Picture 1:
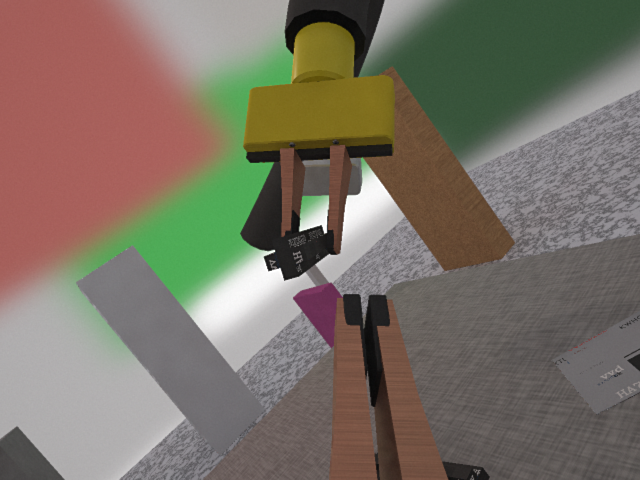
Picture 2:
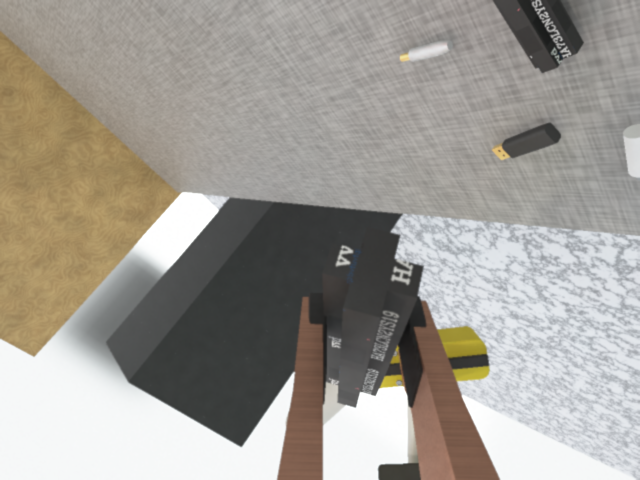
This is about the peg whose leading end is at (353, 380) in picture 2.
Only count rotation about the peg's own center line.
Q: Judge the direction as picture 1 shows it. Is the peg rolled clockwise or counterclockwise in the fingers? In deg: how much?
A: 16° counterclockwise
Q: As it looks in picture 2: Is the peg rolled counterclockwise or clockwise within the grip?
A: clockwise
